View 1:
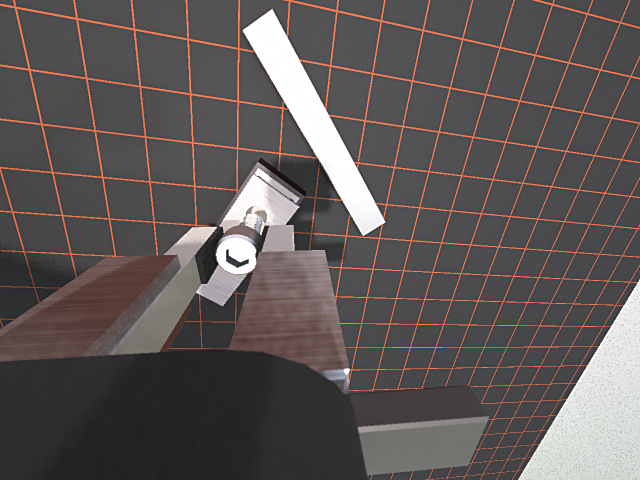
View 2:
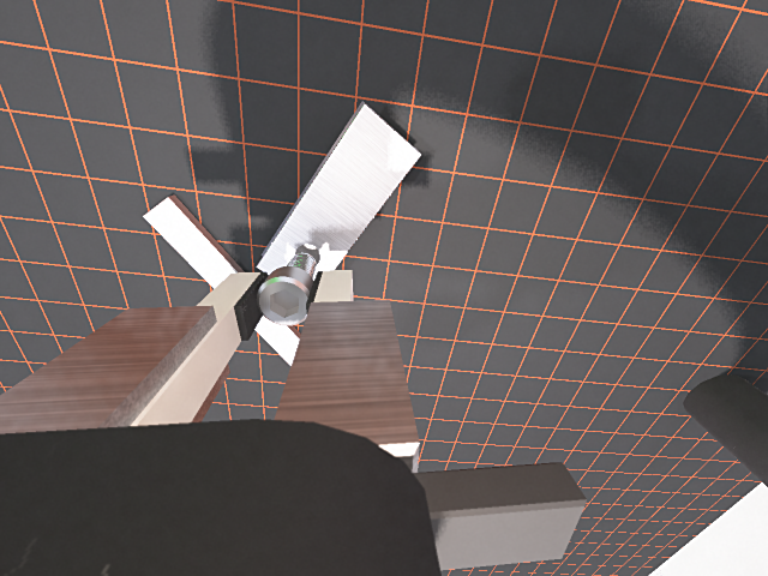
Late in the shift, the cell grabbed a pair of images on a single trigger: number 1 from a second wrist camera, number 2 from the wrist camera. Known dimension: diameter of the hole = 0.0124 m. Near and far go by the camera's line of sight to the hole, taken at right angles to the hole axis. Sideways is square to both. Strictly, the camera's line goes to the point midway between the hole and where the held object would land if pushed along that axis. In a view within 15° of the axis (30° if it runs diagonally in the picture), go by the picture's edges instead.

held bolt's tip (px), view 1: [253, 223]
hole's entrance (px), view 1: [256, 215]
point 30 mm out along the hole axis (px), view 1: [246, 236]
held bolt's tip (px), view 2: [303, 264]
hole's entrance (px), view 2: [307, 256]
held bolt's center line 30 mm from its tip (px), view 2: [289, 292]
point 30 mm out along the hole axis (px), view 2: [295, 280]
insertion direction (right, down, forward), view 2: [-0.08, -0.40, 0.91]
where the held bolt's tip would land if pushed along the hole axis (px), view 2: [307, 256]
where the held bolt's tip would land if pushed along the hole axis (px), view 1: [256, 216]
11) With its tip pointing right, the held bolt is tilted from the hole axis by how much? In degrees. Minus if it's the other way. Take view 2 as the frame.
0
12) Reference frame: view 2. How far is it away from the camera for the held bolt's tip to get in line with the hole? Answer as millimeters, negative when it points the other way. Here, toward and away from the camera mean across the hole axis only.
0.1
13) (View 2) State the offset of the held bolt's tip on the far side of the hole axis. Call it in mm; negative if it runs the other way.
-0.1
